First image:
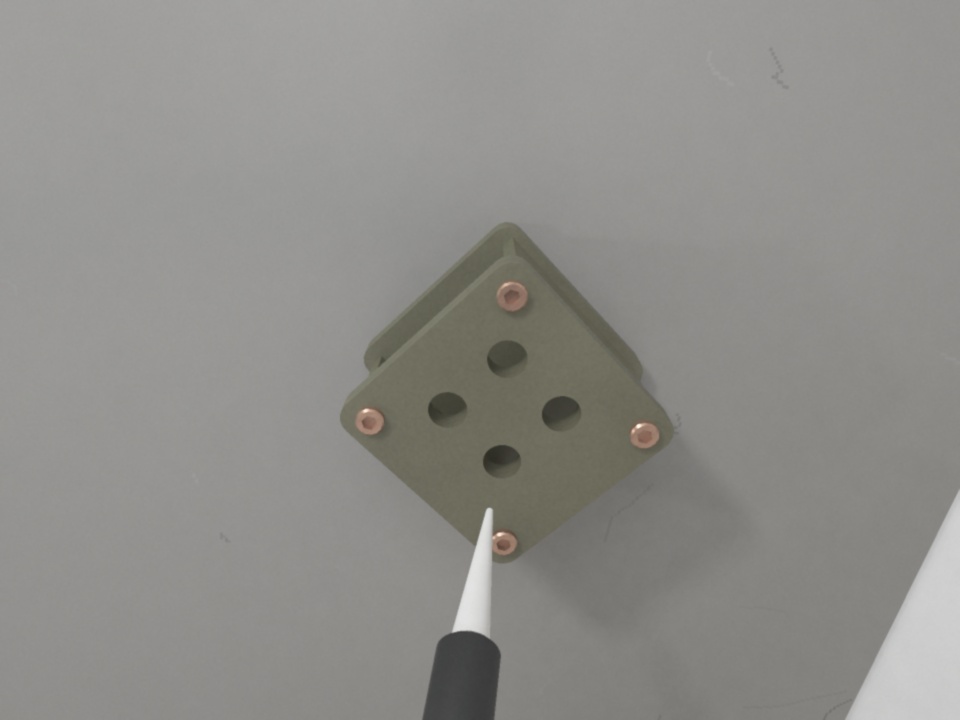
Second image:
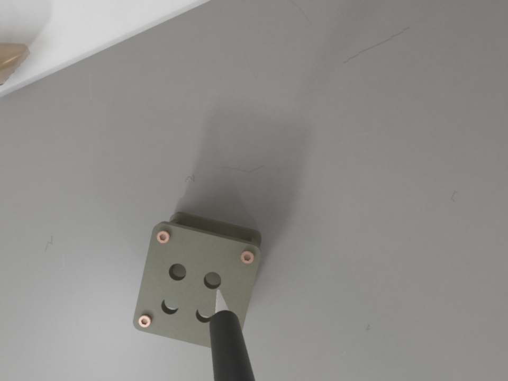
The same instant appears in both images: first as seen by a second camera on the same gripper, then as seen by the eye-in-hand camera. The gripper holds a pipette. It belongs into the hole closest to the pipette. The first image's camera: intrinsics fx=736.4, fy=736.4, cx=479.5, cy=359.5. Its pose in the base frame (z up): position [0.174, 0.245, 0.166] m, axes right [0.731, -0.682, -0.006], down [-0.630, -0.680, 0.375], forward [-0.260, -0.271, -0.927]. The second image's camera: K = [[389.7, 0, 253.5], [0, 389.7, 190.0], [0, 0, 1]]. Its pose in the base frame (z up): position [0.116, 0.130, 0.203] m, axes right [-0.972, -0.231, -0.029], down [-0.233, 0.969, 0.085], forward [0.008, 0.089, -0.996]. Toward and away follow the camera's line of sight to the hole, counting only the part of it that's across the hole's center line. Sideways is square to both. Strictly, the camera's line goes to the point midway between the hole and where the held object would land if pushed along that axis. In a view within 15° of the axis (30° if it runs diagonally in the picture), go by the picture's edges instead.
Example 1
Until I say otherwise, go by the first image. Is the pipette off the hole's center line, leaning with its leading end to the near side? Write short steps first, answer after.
Leading end at (489, 510)
30 mm back along its center line: (469, 644)
If it were straight, that would be at (490, 624)
The difference has a component of 22.2 px to the far side
At about 5.21 px/mm, that's 22.2 / 5.21 = 4.3 mm
Its rear end leans asin(4.3 / 30) = 8° that way, so its leading end points to the near side
Answer: yes

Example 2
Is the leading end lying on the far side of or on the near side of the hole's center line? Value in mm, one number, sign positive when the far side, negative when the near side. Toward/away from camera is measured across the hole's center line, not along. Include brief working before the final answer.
The first image: leading end at (489, 510), hole at (502, 461)
The second image: leading end at (218, 291), hole at (212, 280)
Let g be the gap along the axis, d the offset away from the first image's camera, and s the offset to the right in the first image
s ≈ -2.6 mm
In the first image it looks 9.0 mm out along the axis: 0.5 g + 0.87 d + 0.02 s = 9.0
In the second image it looks 2.9 mm out along the axis: 0.33 g - 0.8 d - 0.49 s = 2.9
Solving: g = 12.6 mm, d = 3.2 mm
Answer: 3.2

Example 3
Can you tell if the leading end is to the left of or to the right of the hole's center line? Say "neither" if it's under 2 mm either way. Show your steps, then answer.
Leading end at (489, 510), hole at (502, 461)
Gap along the axis ≈ 12.5 mm
Pushed straight in, it lands at (489, 475)
Its miss has a component of 13.0 px left
Scale that way ≈ 4.95 px/mm
Offset = 13.0 / 4.95 = 2.6 mm
Answer: left

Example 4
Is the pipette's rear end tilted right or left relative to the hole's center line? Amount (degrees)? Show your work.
Leading end at (489, 510)
30 mm back along its center line: (469, 644)
If it were straight, that would be at (490, 624)
The difference has a component of 22.2 px left
At about 6.62 px/mm, that's 22.2 / 6.62 = 3.4 mm
Its rear end leans asin(3.4 / 30) = 7° that way, so its leading end points right
Answer: 7° left
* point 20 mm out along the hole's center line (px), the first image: (504, 519)
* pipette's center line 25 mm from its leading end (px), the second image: (222, 316)
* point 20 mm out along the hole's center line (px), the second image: (205, 296)
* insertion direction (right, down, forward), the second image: [0.03, -0.08, 1.00]
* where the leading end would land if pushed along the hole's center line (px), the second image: (221, 281)
